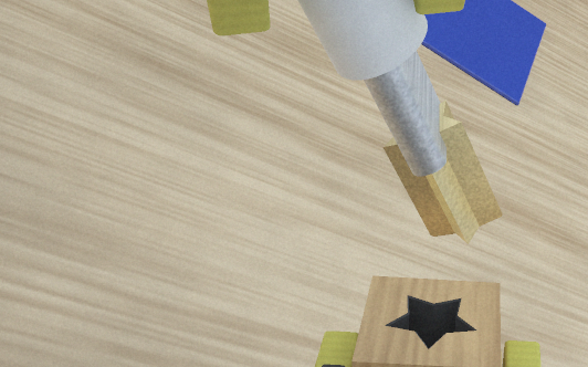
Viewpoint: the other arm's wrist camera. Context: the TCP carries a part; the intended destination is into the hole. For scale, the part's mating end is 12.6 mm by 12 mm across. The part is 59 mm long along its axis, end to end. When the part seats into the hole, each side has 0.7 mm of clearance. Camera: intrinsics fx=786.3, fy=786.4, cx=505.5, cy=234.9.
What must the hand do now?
Swing the part's back end 23.1° right and 11.6° away from the camera, pivoting on its leading end. Move the part 5 mm left and 1 mm away from the camera. Then guide it straight in.
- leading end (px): (467, 219)
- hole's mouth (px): (432, 318)
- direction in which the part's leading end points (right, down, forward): [0.32, 0.70, 0.64]
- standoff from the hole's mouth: 21 mm
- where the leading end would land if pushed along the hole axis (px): (461, 322)
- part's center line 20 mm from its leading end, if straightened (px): (473, 106)
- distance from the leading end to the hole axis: 5 mm
